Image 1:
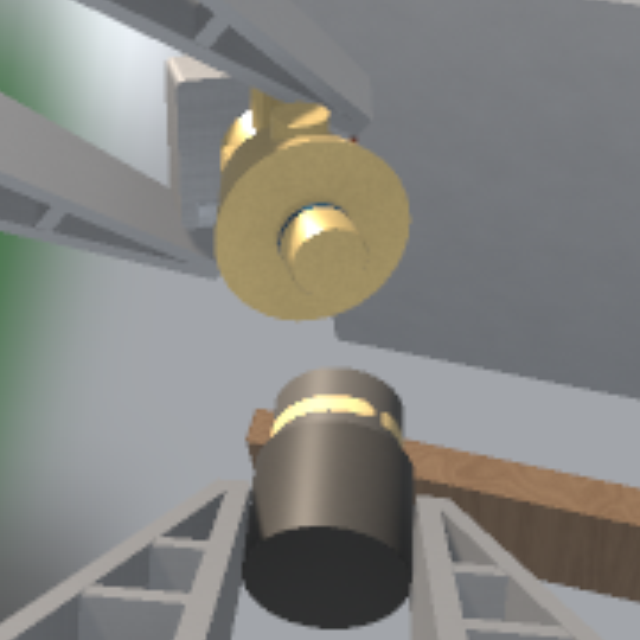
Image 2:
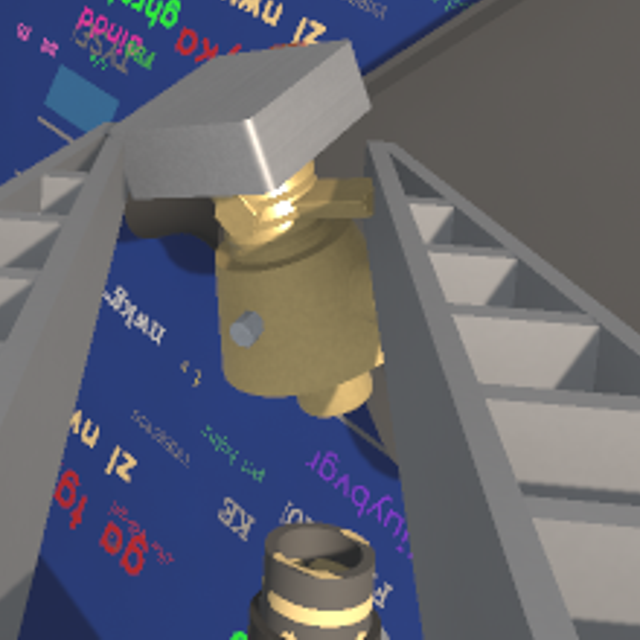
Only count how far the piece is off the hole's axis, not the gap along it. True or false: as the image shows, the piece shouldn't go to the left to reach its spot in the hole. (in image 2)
False

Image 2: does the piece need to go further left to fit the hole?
yes

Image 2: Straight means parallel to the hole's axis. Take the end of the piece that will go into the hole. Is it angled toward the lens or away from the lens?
Away from the lens

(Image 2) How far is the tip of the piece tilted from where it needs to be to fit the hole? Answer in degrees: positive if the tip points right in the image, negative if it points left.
+21°

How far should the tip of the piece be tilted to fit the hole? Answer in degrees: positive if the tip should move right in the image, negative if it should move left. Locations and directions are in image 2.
-21°

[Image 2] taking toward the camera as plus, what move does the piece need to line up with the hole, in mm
-3 mm

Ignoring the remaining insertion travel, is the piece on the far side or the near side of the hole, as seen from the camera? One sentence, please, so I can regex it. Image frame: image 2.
It is on the near side.

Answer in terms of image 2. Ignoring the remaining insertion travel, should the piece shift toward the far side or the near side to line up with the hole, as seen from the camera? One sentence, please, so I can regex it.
It should shift toward the far side.
